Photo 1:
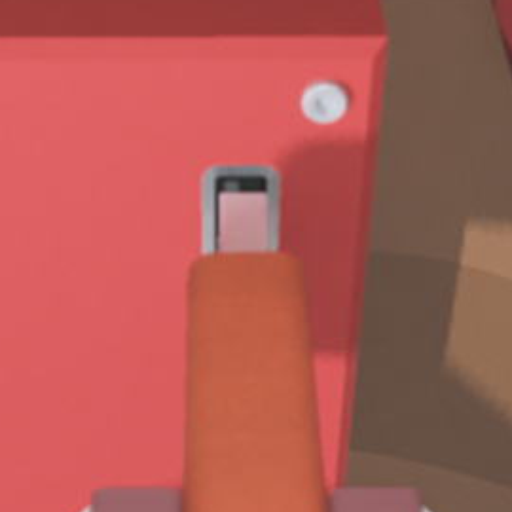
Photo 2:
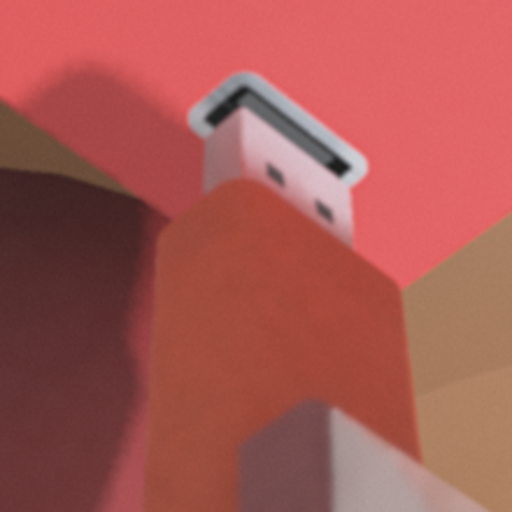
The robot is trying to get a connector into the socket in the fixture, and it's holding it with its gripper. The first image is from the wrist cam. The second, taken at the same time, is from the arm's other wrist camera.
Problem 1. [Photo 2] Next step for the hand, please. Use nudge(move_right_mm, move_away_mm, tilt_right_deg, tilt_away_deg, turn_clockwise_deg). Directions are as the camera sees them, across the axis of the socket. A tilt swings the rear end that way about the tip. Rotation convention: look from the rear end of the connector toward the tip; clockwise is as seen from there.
nudge(0.1, -0.1, 0, 0, 0)
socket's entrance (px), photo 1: (240, 226)
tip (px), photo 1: (242, 241)
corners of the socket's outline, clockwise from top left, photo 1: (214, 174), (267, 174), (264, 275), (214, 275)
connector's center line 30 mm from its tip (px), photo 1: (250, 480)
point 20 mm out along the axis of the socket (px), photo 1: (244, 369)
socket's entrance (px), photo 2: (278, 143)
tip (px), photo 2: (277, 162)
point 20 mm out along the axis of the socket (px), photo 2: (285, 319)
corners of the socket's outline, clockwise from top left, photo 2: (200, 118), (244, 81), (355, 167), (311, 201)
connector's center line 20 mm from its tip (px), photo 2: (284, 344)
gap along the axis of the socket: 2 mm
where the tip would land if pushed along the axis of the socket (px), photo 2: (276, 144)
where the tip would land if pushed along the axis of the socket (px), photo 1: (242, 226)
